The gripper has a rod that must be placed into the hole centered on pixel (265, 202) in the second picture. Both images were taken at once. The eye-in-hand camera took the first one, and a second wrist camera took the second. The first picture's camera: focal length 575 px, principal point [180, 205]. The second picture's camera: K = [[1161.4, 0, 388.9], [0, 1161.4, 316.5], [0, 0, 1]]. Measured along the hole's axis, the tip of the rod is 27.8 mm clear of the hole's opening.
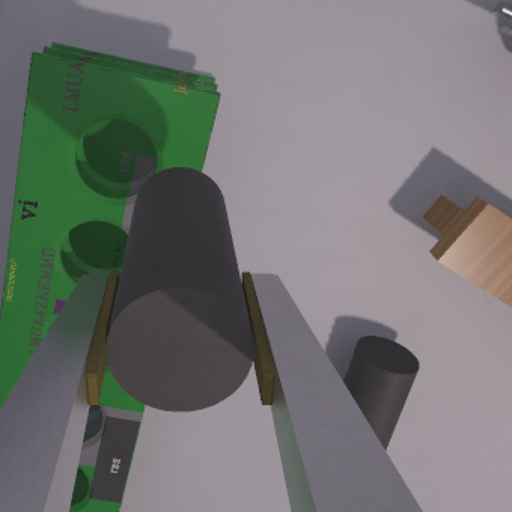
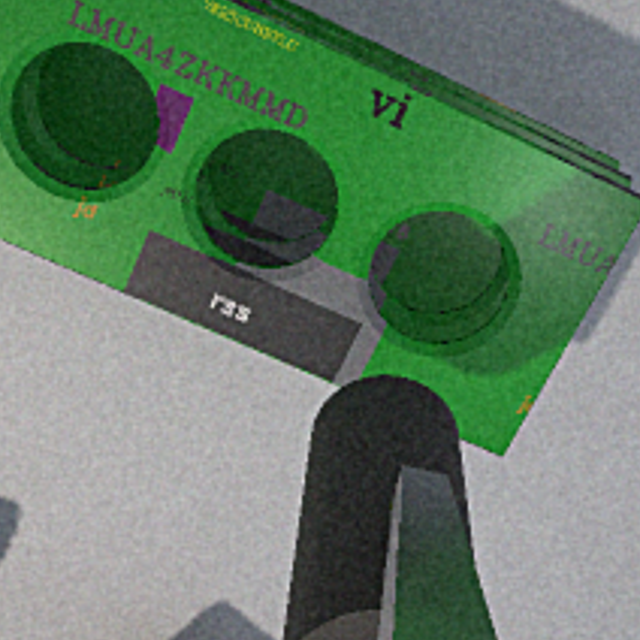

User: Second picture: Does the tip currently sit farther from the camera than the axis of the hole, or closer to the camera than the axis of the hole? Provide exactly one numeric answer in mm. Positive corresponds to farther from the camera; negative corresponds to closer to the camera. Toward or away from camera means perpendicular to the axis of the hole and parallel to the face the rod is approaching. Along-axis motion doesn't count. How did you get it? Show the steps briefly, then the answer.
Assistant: The second picture: tip at [385, 443], hole at [265, 202]
The first picture: tip at [180, 210], hole at [97, 258]
Let g be the gap along the axis, d the offset away from the second picture's camera, and s the offset to the right in the second picture
s ≈ 25.7 mm
In the second picture it looks 29.4 mm out along the axis: 0.28 g + 0.94 d - 0.21 s = 29.4
In the first picture it looks -17.9 mm out along the axis: 0.46 g - 0.33 d - 0.82 s = -17.9
Solving: g = 27.6 mm, d = 28.8 mm
Answer: 28.8
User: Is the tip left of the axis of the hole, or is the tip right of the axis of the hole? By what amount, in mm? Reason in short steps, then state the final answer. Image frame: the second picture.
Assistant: Tip at [385, 443], hole at [265, 202]
Gap along the axis ≈ 27.8 mm
Pushed straight in, it lands at [385, 373]
Its miss has a component of 143.5 px right
Scale that way ≈ 5.59 px/mm
Offset = 143.5 / 5.59 = 25.7 mm
Answer: right, 25.7 mm
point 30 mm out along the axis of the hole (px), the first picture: [83, 306]
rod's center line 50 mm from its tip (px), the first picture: [180, 311]
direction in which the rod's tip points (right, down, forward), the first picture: [0.00, -0.36, 0.93]
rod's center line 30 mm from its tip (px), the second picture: [384, 543]
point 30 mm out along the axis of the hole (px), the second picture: [245, 255]
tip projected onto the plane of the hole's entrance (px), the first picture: [180, 177]
